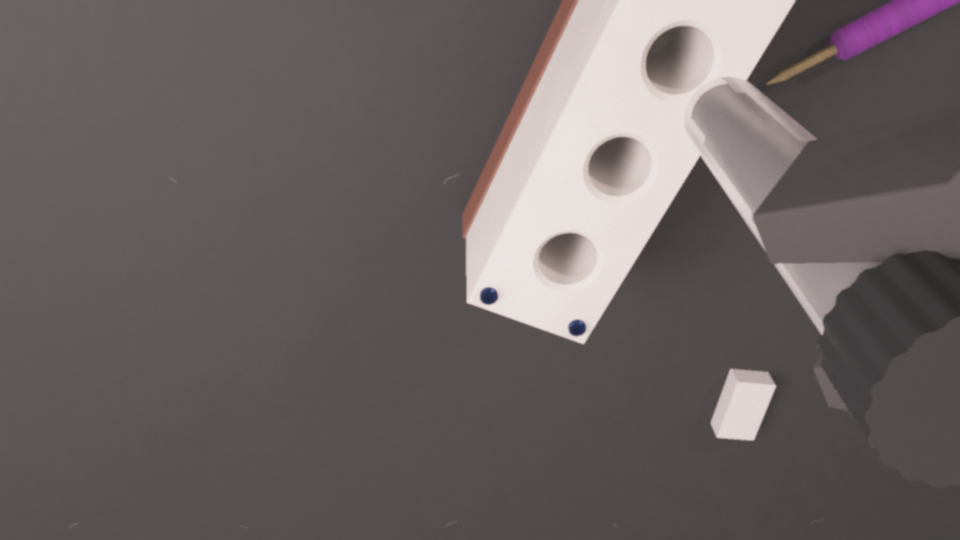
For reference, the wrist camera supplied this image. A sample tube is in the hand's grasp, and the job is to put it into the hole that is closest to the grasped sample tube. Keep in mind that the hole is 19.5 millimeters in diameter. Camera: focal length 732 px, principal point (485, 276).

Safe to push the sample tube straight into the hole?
Not yet. Tilt the sample tube's tail end 4.3° to the right and 2.9° toward the bottom of the picture, pivoting on its tip. Shift the sample tube 4 mm to the right and 1 mm toward the bottom of the picture. Then slide it straight in.
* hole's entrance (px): (681, 62)
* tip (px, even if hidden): (722, 114)
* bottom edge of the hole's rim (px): (676, 96)
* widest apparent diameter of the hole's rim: 74 px
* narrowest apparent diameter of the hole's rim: 64 px
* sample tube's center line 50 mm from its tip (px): (795, 196)
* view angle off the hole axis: 21.1°
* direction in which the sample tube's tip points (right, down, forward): [0.05, -0.46, 0.89]
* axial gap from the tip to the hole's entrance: 49 mm
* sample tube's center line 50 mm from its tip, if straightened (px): (815, 210)
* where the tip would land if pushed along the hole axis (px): (668, 59)
